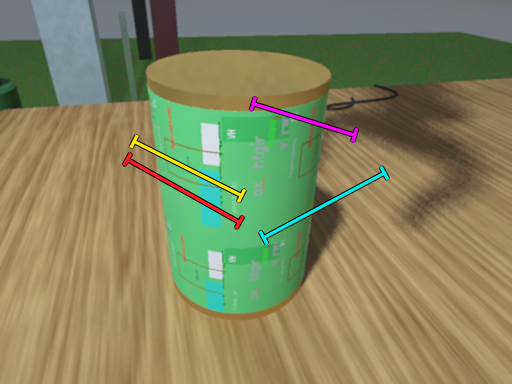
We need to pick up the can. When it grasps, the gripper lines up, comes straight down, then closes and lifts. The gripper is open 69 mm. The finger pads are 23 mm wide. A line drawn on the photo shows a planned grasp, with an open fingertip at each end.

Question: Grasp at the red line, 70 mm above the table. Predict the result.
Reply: It slips out as the fingers close.
